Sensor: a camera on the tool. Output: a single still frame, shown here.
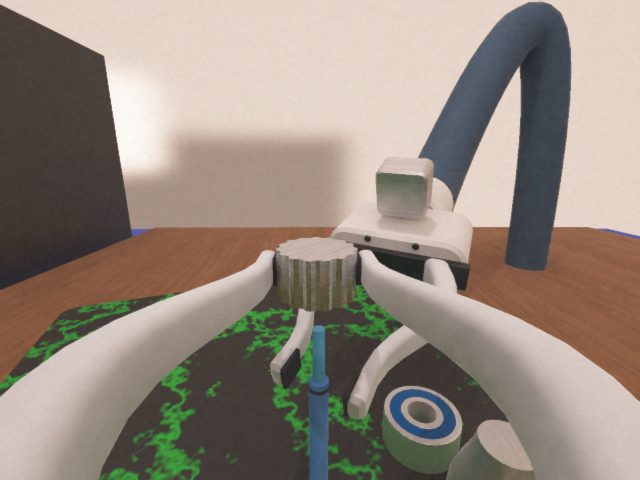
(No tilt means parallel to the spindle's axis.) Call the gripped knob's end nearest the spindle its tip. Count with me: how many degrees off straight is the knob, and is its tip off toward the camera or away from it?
2 degrees, away from the camera.
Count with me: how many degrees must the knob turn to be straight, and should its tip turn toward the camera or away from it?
2 degrees, toward the camera.
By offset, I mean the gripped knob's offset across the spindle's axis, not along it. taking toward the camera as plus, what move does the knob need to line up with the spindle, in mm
+1.5 mm
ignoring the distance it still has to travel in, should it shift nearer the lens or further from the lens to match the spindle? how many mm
nearer the lens, 1.5 mm
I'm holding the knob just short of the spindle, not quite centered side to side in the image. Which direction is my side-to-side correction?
Rightward.
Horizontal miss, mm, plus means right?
-0.8 mm
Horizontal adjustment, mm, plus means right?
0.8 mm
